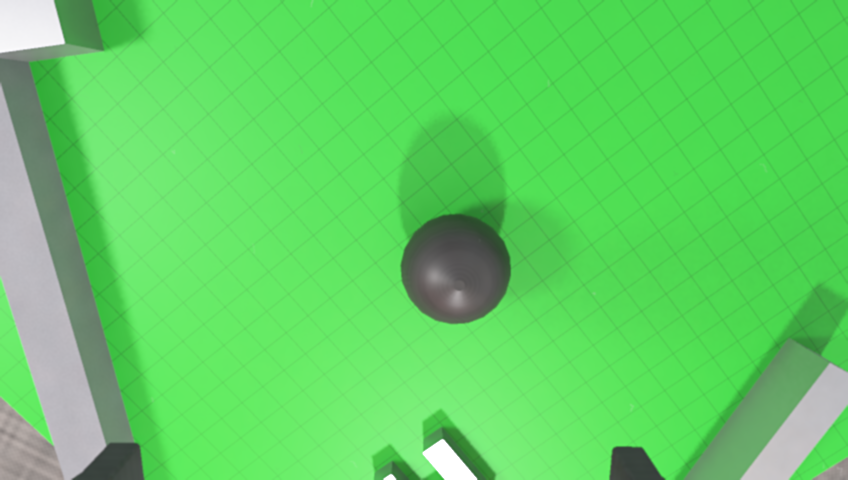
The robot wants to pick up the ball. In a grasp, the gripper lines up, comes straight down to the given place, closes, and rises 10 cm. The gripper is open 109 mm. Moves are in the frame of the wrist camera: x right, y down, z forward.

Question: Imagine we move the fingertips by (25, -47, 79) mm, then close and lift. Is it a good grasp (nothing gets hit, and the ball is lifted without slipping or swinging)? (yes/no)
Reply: yes
